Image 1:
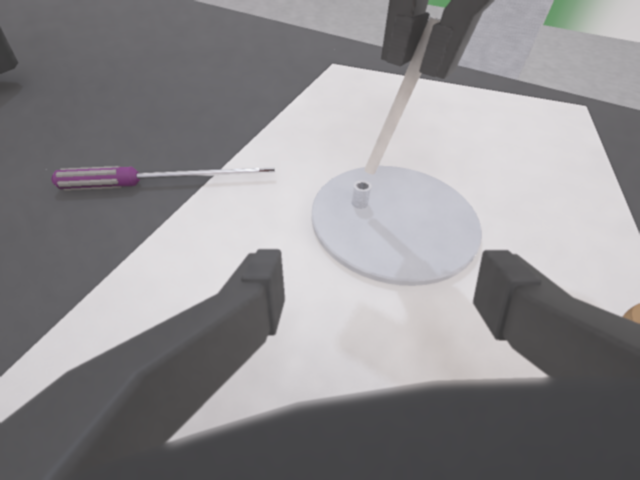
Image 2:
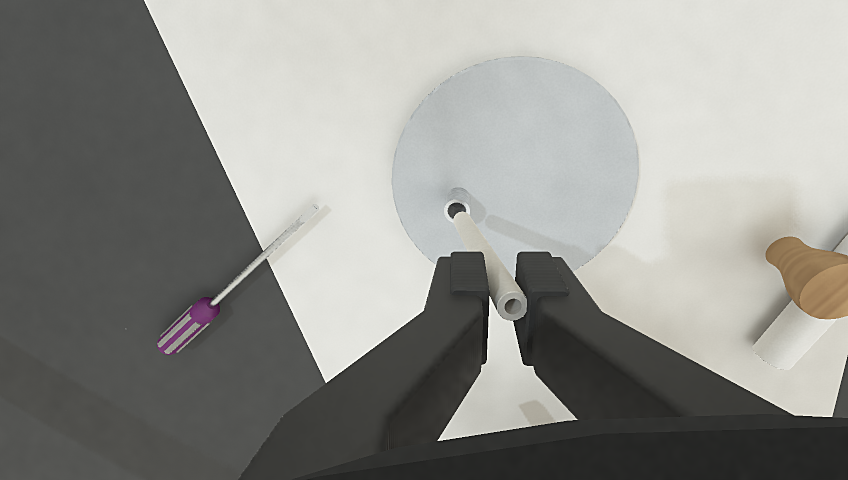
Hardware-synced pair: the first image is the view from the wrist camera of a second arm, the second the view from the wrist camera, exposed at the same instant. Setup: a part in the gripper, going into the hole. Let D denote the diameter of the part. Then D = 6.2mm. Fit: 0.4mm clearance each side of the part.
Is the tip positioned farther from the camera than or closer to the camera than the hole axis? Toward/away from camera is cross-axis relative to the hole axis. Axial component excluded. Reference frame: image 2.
closer
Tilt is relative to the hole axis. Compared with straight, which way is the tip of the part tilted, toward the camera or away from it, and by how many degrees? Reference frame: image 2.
Away from the camera, 12°
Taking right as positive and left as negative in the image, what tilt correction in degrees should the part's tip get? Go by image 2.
9°
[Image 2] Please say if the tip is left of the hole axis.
no
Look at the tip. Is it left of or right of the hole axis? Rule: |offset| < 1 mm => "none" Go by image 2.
right
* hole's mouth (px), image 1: [362, 185]
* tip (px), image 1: [369, 170]
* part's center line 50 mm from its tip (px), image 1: [413, 72]
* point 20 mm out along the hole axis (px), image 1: [367, 153]
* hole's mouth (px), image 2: [456, 211]
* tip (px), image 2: [462, 220]
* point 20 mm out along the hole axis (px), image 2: [453, 235]
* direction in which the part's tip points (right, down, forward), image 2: [-0.05, -0.28, 0.96]
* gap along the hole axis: 10.0 mm
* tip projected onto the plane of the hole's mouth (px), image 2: [463, 209]
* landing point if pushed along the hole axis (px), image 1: [367, 186]
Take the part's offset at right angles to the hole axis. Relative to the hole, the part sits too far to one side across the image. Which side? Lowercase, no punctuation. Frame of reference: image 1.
right
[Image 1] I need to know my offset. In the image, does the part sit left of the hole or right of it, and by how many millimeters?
Right of it, 2.5 mm
